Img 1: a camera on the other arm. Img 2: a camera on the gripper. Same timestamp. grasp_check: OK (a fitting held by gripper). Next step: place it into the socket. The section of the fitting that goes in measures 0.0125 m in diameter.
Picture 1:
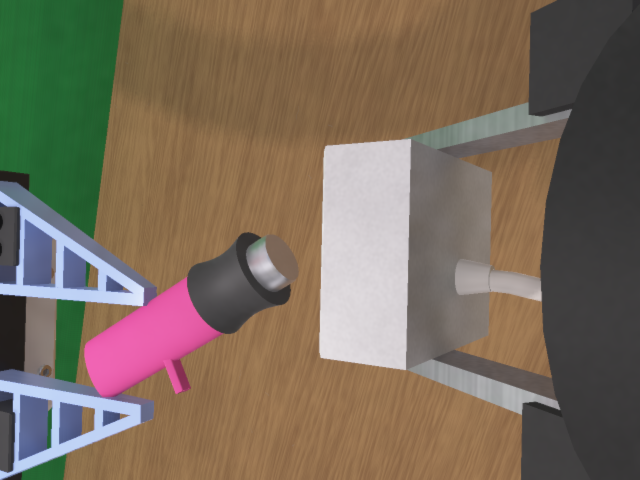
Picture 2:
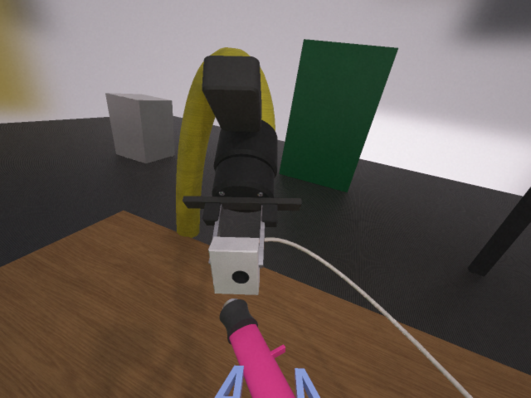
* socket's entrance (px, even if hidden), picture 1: (383, 273)
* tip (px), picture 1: (282, 256)
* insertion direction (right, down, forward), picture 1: [0.85, 0.02, -0.53]
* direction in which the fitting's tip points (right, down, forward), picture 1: [0.79, -0.48, -0.38]
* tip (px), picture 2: (231, 305)
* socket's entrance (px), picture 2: (240, 277)
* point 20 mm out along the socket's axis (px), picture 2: (236, 299)
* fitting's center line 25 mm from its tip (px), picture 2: (245, 337)
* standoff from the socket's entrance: 25.5 mm
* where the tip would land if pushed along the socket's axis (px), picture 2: (237, 276)
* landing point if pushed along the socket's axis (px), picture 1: (382, 260)
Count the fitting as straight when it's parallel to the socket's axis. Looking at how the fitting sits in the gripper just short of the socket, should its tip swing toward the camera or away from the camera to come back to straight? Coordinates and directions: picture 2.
Its tip should swing 11.9° toward the camera.
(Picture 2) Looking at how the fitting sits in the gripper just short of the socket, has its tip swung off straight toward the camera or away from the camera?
Its tip has swung 11.9° away from the camera.
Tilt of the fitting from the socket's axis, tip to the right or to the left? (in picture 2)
left
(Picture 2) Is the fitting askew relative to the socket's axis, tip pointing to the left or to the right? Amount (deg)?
28.3 degrees left
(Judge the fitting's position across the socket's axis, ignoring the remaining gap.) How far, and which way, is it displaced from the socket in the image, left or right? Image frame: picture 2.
2.6 mm left
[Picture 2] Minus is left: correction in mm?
2.6 mm
